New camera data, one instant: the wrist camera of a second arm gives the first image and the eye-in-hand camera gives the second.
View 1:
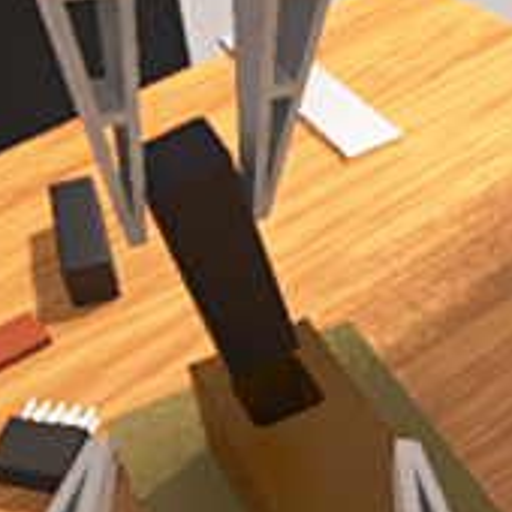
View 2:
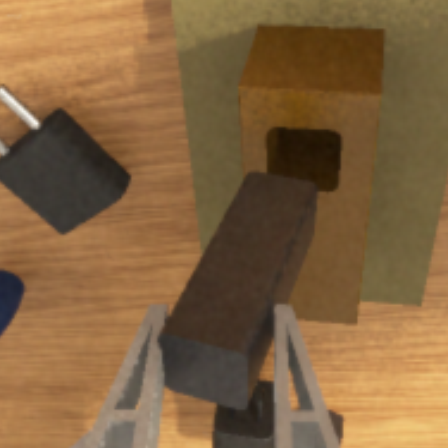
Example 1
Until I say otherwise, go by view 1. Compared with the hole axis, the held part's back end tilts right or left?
Left
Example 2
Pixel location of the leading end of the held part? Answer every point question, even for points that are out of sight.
[254, 340]
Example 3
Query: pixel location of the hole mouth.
[276, 390]
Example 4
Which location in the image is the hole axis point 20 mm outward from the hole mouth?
[267, 333]
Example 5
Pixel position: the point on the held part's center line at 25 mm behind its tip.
[221, 263]
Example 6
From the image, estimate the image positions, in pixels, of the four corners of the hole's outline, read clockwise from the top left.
[225, 379], [294, 351], [329, 400], [257, 431]
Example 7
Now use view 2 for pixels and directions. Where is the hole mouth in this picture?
[303, 160]
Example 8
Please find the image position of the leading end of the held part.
[280, 206]
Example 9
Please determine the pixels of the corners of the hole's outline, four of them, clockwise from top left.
[265, 126], [342, 130], [338, 193], [267, 188]
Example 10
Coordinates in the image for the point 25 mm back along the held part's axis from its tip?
[249, 274]
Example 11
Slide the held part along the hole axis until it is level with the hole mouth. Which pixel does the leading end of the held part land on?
[289, 159]
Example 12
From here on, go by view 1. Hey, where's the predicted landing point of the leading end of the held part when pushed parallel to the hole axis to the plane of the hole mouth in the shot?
[263, 395]
